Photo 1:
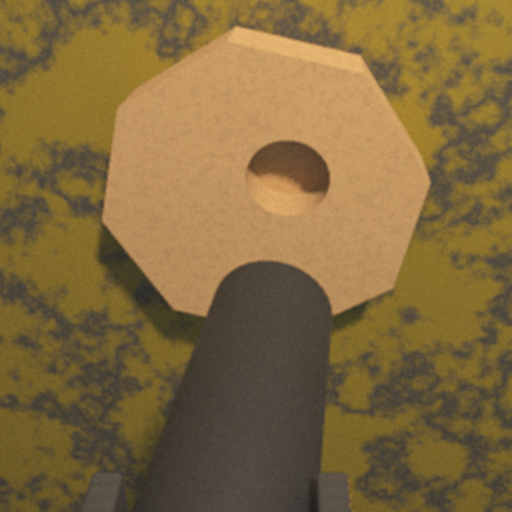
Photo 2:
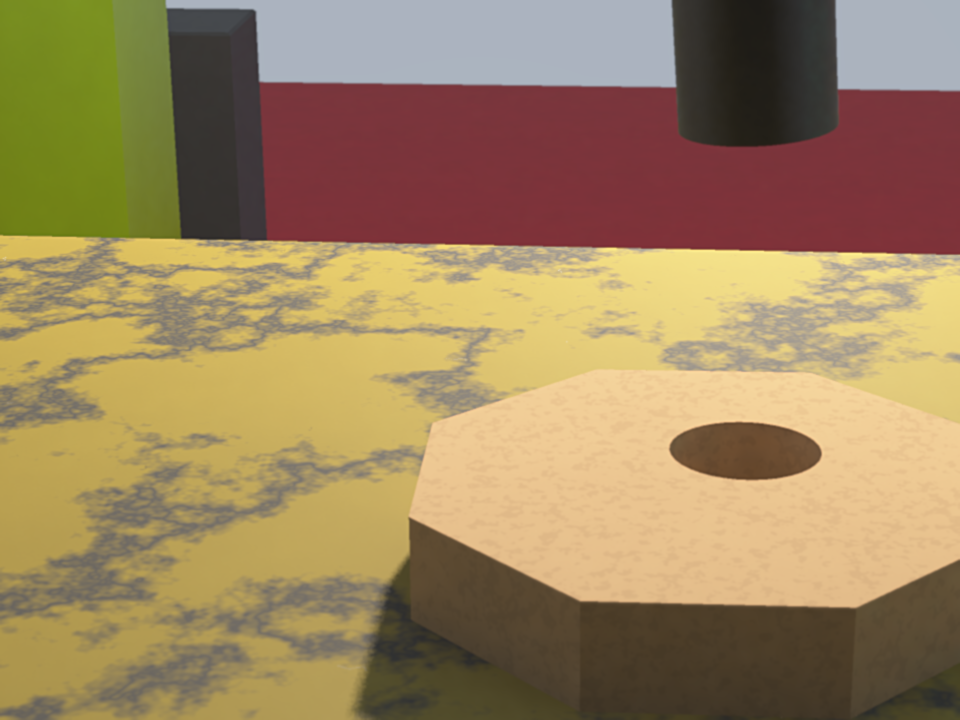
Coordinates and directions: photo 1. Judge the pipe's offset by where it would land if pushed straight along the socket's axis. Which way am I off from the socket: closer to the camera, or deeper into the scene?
Deeper into the scene.
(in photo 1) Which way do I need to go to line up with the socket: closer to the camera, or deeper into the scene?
Closer to the camera.
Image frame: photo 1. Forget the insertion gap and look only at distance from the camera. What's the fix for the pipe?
Move it toward the camera.
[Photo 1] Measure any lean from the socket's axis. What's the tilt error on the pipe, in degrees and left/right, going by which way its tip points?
4° right
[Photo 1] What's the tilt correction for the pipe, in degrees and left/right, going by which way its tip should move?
4° left
